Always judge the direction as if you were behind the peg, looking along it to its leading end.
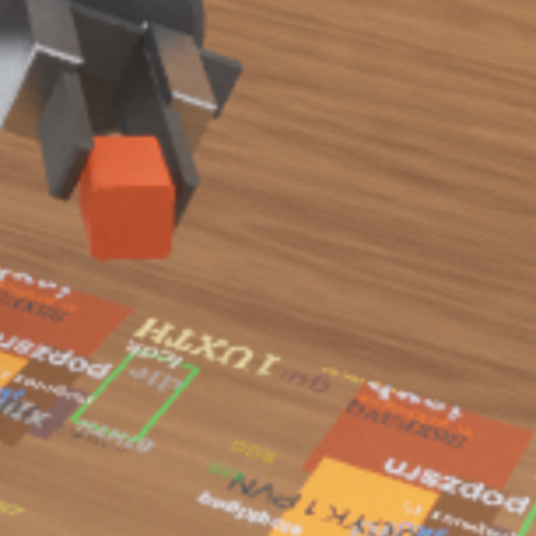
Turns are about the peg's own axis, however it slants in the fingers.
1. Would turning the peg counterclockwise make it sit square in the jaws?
Yes

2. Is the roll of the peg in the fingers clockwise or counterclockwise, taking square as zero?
Clockwise
